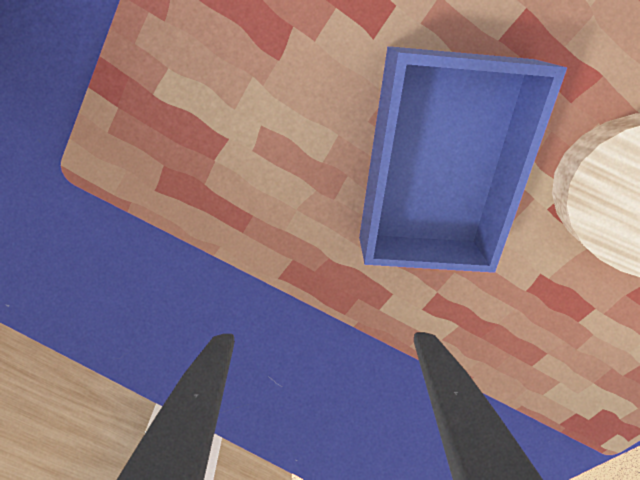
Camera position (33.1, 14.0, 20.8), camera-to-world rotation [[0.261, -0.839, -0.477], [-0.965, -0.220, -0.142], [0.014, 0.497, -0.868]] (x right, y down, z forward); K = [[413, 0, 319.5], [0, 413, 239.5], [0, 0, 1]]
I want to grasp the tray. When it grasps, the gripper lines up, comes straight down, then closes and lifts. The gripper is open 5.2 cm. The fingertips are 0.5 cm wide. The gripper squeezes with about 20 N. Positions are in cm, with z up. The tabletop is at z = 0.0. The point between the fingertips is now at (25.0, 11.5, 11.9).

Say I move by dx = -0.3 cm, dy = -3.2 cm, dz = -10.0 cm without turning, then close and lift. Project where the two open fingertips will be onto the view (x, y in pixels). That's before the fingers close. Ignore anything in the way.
(327, 217) and (428, 217)

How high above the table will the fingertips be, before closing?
1.9 cm

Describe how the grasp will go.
It's held firmly, and lifts cleanly.
